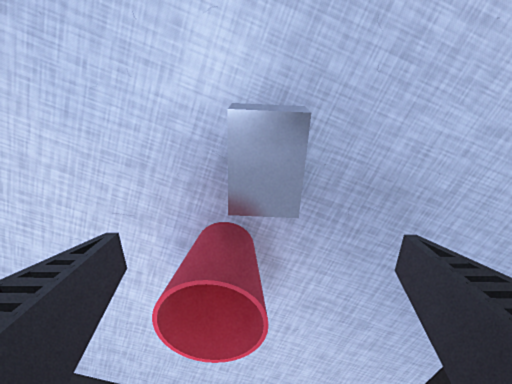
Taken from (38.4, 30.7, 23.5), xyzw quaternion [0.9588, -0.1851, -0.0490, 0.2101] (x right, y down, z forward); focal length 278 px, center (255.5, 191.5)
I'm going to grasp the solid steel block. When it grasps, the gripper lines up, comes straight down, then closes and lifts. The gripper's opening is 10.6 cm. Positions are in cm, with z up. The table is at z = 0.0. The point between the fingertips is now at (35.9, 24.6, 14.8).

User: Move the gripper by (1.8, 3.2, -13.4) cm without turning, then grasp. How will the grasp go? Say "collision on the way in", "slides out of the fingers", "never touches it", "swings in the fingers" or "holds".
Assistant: swings in the fingers
